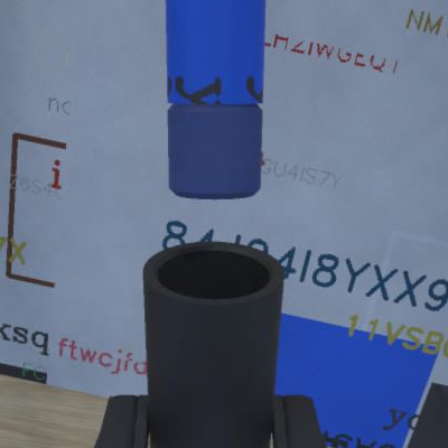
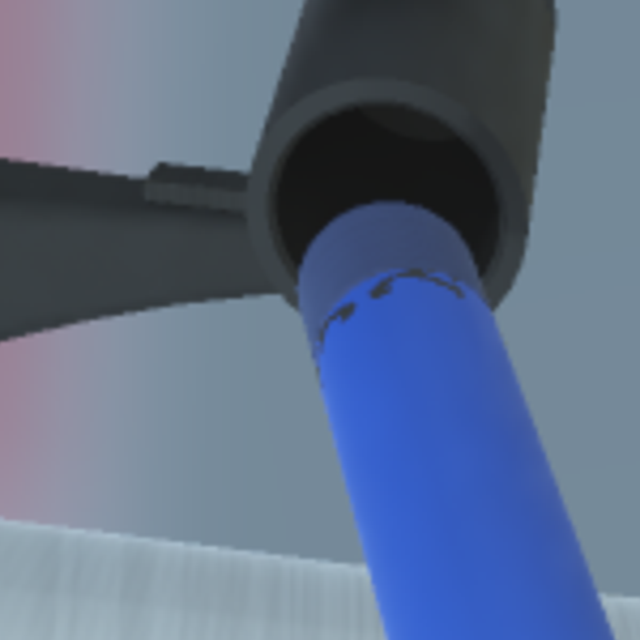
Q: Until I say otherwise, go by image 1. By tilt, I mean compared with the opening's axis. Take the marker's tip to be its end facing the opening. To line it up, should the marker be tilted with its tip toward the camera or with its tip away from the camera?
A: Tilt it 13° with its tip away from the camera.
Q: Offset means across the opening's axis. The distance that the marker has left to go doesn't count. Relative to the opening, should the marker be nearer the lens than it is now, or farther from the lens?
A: Nearer
